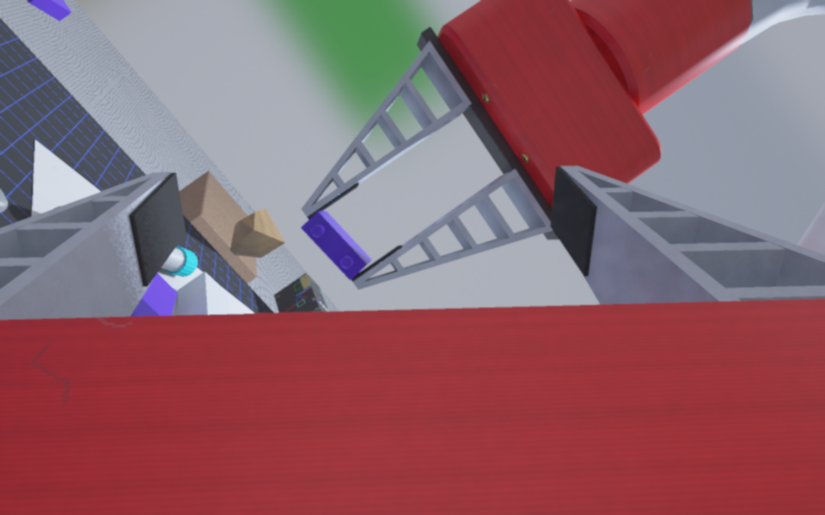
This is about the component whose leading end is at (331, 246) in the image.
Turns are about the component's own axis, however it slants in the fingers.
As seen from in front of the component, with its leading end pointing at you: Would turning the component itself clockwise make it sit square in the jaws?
yes

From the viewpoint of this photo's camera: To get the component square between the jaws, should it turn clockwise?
yes

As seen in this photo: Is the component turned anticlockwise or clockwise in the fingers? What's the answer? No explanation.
anticlockwise
